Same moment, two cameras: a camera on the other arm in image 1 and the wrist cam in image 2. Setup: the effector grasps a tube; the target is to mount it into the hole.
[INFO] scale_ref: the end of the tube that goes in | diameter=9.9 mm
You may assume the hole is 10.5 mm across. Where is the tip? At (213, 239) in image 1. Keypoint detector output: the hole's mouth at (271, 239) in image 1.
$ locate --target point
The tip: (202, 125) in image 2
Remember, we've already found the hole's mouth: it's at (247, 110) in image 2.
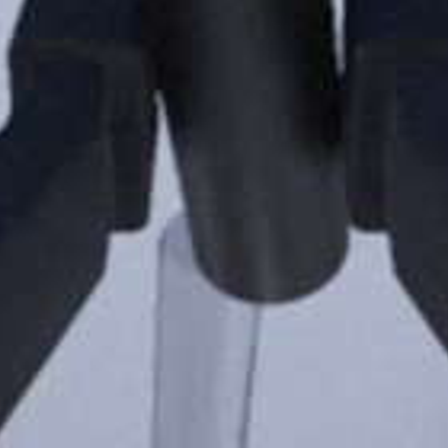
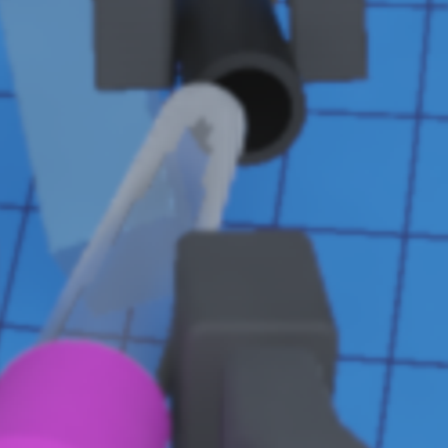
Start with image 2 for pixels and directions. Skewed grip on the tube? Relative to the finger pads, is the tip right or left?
Right

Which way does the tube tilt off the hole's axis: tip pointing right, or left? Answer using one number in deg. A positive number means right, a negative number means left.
7

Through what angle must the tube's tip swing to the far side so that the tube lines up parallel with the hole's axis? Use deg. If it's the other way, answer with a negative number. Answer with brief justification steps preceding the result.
Tip at (202, 125)
50 mm back along its center line: (143, 267)
If it were straight, that would be at (238, 338)
The difference has a component of 83.0 px to the near side
At about 10.6 px/mm, that's 83.0 / 10.6 = 7.8 mm
Its rear end leans asin(7.8 / 50) = 9° that way, so its tip points to the far side
=> -9

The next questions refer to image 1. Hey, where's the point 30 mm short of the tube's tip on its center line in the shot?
(200, 425)

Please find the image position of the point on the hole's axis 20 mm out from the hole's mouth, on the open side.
(287, 348)

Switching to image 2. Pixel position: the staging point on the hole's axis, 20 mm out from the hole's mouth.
(264, 179)

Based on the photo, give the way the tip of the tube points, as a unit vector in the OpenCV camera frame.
[0.19, -0.12, 0.98]

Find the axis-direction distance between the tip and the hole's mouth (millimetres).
1.0 mm

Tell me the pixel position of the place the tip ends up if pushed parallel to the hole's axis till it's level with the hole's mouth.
(201, 122)

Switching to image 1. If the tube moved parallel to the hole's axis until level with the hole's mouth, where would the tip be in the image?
(212, 233)

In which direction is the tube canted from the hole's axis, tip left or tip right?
Right

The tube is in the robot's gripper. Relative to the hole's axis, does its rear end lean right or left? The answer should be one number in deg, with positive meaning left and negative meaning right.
10

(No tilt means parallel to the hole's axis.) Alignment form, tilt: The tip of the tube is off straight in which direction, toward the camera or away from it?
The tip is off straight by 7° away from the camera.

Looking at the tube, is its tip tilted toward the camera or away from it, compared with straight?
away
